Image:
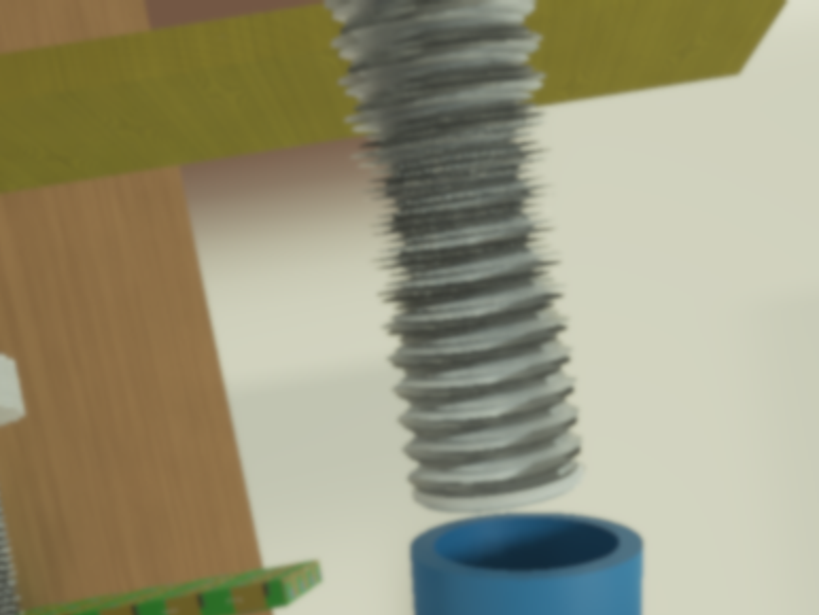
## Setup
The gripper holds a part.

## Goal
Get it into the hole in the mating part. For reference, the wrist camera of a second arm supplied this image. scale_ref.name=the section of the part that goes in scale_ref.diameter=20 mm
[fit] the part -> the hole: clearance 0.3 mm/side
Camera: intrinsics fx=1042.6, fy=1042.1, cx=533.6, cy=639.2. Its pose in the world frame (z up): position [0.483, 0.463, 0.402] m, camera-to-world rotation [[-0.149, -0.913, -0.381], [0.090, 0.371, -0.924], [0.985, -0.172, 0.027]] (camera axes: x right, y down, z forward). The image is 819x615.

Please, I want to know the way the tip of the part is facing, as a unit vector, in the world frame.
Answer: [-1.00, -0.01, -0.03]

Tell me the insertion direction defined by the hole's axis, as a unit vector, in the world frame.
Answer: [-0.99, 0.00, -0.13]
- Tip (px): [498, 488]
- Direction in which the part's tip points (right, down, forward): [0.12, 0.91, 0.39]
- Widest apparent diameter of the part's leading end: 164 px
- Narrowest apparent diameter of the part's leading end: 41 px
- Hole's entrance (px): [526, 542]
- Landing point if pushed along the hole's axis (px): [500, 537]
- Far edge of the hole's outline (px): [525, 517]
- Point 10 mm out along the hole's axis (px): [524, 452]
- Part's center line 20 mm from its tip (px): [473, 300]
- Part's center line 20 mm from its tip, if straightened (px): [493, 298]

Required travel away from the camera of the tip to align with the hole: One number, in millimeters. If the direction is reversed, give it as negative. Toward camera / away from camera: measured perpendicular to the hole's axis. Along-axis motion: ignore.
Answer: -2

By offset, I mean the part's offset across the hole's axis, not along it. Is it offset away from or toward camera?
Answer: Away

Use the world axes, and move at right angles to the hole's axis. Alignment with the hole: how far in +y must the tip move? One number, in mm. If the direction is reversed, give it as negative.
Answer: 2
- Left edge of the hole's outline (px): [433, 544]
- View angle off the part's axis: 76 deg
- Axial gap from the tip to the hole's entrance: 6 mm

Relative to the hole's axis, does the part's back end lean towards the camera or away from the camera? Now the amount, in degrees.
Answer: 1 deg towards
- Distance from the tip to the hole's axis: 4 mm
